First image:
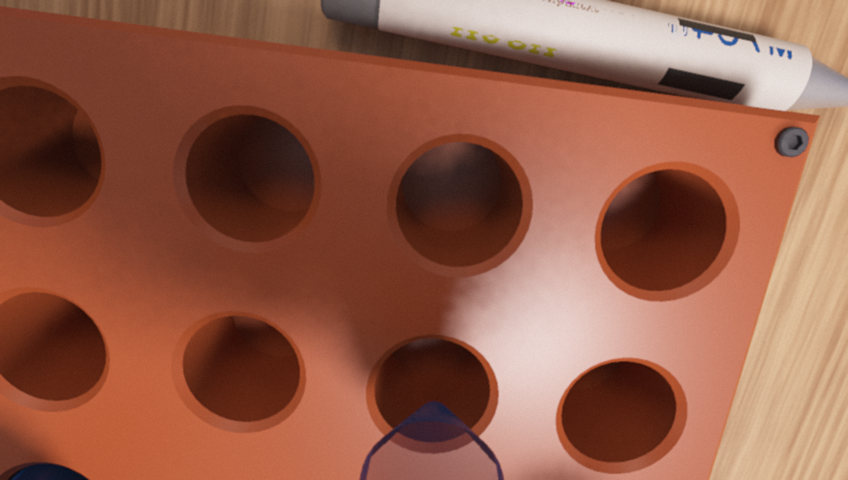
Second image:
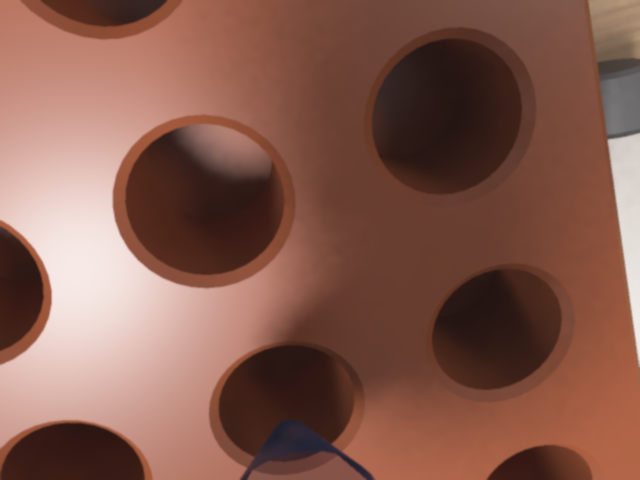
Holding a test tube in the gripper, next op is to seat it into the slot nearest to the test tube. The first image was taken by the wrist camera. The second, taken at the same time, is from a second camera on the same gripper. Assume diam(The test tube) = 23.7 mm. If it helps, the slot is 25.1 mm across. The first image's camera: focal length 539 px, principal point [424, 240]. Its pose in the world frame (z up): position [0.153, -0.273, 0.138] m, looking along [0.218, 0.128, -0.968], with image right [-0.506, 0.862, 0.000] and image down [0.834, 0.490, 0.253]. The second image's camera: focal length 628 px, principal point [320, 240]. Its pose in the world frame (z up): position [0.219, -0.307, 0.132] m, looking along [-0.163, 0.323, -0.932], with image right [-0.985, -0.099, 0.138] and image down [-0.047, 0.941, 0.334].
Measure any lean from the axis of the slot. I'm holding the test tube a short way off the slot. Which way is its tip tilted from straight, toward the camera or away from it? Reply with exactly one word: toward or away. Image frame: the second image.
away
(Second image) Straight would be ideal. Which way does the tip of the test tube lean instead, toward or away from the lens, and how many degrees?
Away from the lens, 2°
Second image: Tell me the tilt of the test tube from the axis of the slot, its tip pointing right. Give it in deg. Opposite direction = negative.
-1
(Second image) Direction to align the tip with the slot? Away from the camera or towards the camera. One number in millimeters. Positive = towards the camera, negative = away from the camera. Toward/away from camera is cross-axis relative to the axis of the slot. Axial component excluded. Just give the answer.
+0.4
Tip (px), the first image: [434, 414]
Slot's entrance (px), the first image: [432, 396]
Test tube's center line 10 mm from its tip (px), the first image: [433, 444]
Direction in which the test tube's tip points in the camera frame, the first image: [0.04, -0.23, 0.97]
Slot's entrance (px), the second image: [288, 410]
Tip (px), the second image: [289, 434]
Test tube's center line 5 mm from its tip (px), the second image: [292, 452]
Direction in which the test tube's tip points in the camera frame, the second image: [-0.14, -0.29, 0.95]
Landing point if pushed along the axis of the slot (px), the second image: [286, 413]
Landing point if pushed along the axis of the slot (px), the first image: [433, 398]
